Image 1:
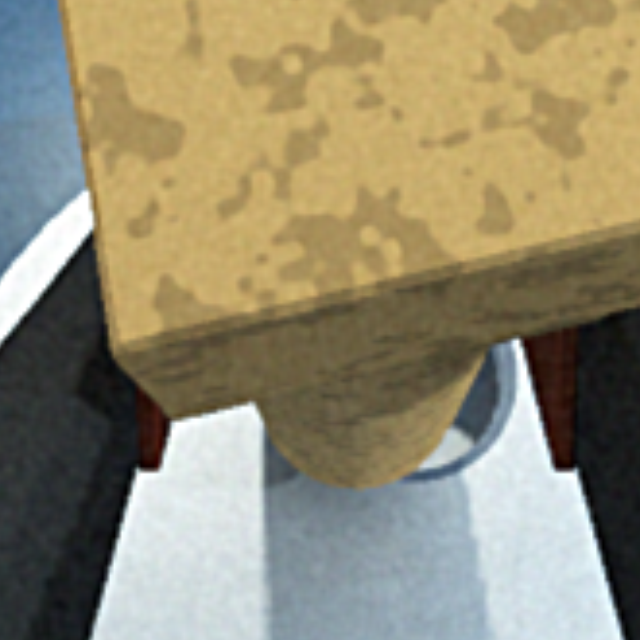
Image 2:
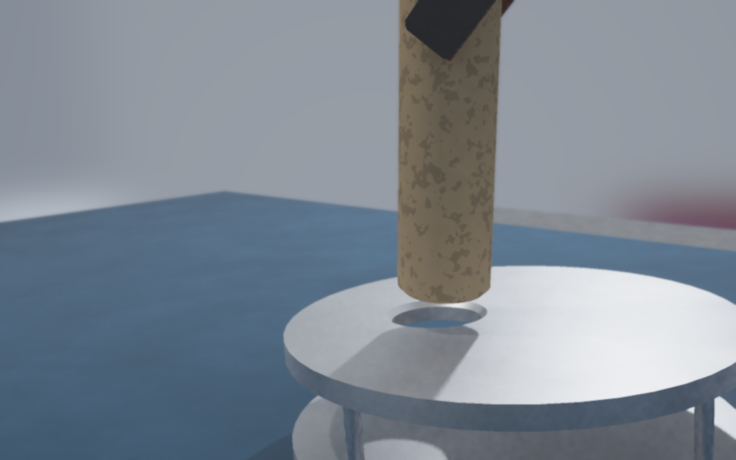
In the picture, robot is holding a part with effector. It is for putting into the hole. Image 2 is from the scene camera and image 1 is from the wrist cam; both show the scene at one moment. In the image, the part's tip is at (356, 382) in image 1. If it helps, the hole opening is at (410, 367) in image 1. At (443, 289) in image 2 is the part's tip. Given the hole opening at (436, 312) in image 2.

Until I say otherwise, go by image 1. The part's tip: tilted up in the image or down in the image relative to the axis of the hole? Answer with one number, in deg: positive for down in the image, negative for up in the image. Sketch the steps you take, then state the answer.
Tip at (356, 382)
50 mm back along its center line: (356, 311)
If it were straight, that would be at (393, 273)
The difference has a component of 38.4 px down in the image
At about 8.88 px/mm, that's 38.4 / 8.88 = 4.3 mm
Its upper end leans asin(4.3 / 50) = 5° that way, so its tip points up in the image
Answer: -5
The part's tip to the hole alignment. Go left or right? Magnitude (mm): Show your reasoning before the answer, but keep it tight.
Tip at (356, 382), hole at (410, 367)
Gap along the axis ≈ 10.3 mm
Pushed straight in, it lands at (351, 399)
Its miss has a component of 59.4 px left
Scale that way ≈ 6.55 px/mm
Offset = 59.4 / 6.55 = 9.1 mm
Answer: 9.1 mm right
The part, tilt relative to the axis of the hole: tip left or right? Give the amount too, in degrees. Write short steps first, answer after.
Tip at (356, 382)
50 mm back along its center line: (356, 311)
If it were straight, that would be at (393, 273)
The difference has a component of 37.0 px left
At about 8.98 px/mm, that's 37.0 / 8.98 = 4.1 mm
Its upper end leans asin(4.1 / 50) = 5° that way, so its tip points right
Answer: 5° right
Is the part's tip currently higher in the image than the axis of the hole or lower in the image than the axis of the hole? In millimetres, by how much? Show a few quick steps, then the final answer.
Tip at (356, 382), hole at (410, 367)
Gap along the axis ≈ 10.3 mm
Pushed straight in, it lands at (351, 399)
Its miss has a component of 33.7 px down in the image
Scale that way ≈ 6.7 px/mm
Offset = 33.7 / 6.7 = 5.0 mm
Answer: 5.0 mm lower
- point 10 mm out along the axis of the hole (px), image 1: (418, 349)
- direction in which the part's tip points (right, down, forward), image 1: [0.00, 0.42, 0.91]
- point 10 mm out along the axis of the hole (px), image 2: (434, 283)
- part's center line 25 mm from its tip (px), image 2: (445, 212)
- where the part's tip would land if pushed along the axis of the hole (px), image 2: (445, 321)
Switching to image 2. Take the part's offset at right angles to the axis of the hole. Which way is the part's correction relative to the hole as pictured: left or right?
Left
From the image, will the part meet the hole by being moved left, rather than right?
Yes
